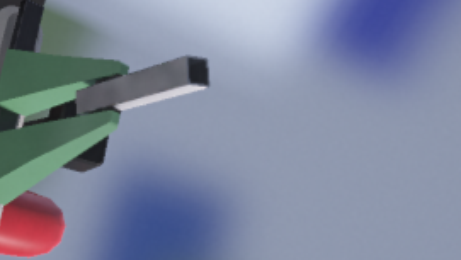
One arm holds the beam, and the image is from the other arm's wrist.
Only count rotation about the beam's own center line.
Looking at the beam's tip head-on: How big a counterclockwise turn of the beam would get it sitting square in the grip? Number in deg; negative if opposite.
-15.9

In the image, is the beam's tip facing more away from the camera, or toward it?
Toward

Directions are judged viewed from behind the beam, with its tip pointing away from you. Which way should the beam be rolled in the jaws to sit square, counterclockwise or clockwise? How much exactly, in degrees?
Counterclockwise, 15.9°
